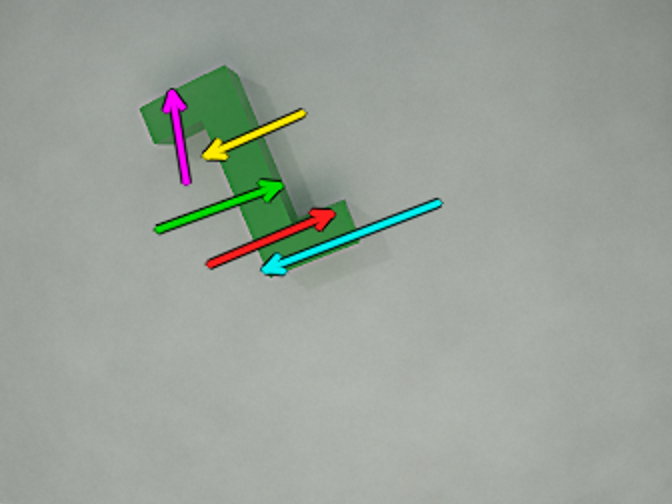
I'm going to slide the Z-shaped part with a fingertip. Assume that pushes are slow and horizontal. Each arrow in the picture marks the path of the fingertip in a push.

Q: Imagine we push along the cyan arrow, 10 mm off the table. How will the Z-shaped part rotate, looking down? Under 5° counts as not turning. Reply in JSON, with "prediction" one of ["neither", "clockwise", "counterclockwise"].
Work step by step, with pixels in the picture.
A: The push goes from (438, 202) to (265, 269).
In the picture, it goes mostly left.
The center of mass is at (252, 170).
The push's line passes below the center of mass.
Pushing left, below the center of mass, turns it clockwise.
Answer: {"prediction": "clockwise"}
